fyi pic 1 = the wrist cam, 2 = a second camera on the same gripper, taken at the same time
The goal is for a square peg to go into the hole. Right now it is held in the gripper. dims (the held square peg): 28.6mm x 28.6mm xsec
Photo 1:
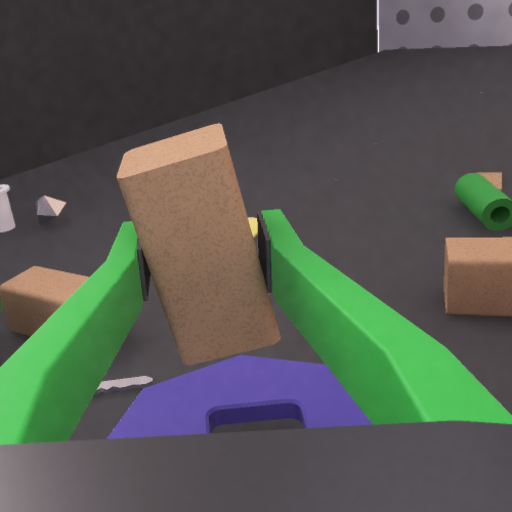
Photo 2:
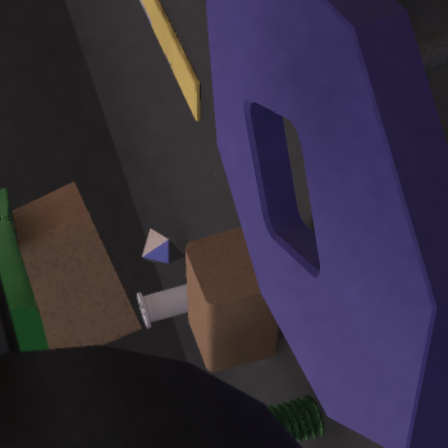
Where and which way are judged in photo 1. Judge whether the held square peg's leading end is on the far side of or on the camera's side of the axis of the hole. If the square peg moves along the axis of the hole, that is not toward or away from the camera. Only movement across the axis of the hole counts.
Far side
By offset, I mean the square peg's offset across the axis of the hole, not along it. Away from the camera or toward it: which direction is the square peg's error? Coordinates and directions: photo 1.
Away from the camera.
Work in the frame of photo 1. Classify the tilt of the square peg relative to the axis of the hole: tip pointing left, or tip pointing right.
Right
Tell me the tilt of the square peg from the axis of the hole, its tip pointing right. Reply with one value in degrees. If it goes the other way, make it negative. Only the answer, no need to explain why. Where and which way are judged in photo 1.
9
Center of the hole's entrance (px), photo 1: (258, 434)
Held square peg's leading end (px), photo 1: (227, 328)
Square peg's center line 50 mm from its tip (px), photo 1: (179, 172)
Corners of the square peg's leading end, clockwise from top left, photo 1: (181, 317), (269, 294), (282, 342), (181, 367)
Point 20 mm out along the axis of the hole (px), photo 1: (252, 381)
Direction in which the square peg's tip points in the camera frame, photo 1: [0.31, 0.88, 0.37]
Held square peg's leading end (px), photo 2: (106, 252)
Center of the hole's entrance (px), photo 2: (279, 185)
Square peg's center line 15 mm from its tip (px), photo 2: (43, 281)
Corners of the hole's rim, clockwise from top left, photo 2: (242, 100), (296, 128), (320, 279), (266, 229)
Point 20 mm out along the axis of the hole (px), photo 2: (180, 214)
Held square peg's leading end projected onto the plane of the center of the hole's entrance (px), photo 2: (275, 202)
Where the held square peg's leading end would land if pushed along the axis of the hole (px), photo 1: (240, 426)
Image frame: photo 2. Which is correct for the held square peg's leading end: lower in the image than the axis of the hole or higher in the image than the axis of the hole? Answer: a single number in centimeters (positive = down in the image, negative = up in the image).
0.33
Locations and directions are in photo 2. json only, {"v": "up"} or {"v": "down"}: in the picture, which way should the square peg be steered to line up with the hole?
{"v": "up"}
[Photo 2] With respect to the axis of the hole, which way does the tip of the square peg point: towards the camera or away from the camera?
Towards
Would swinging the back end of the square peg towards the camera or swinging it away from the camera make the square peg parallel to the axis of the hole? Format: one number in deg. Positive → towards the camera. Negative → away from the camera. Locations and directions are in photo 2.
3
